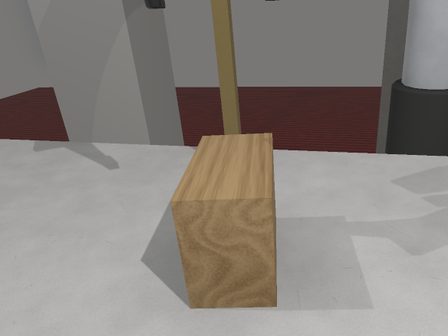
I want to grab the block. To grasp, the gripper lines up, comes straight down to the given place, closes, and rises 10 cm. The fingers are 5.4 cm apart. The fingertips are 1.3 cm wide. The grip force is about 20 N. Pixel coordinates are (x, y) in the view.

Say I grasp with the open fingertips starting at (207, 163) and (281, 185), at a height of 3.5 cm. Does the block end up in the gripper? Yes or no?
No
